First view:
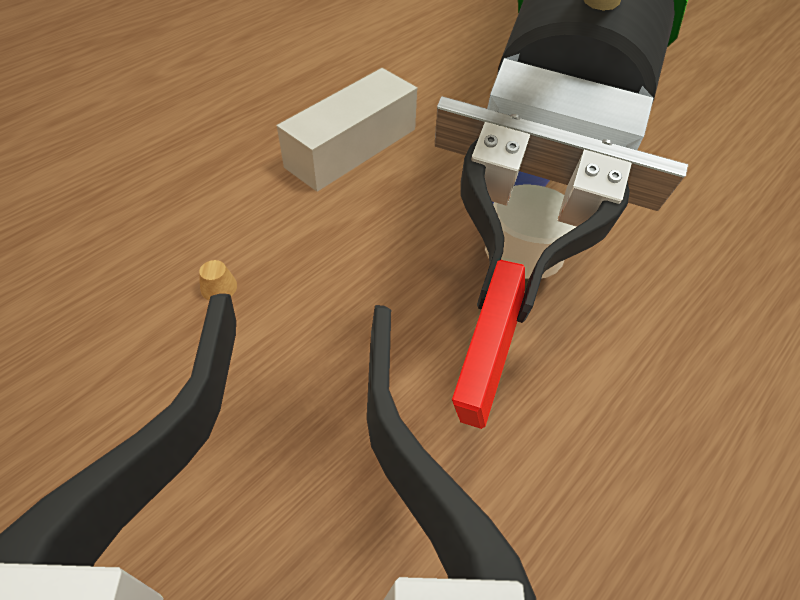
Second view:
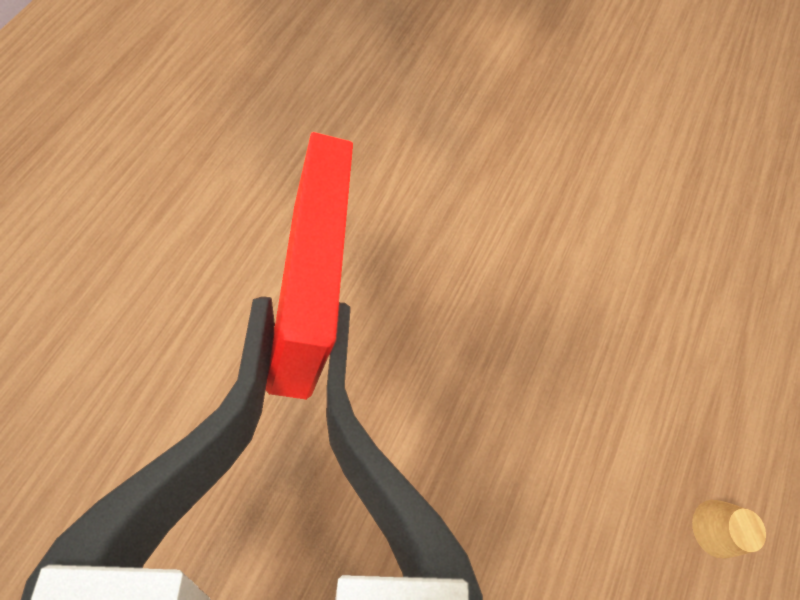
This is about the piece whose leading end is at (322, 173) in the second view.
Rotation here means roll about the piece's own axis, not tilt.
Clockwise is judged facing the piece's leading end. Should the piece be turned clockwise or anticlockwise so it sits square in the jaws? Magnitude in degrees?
11° clockwise
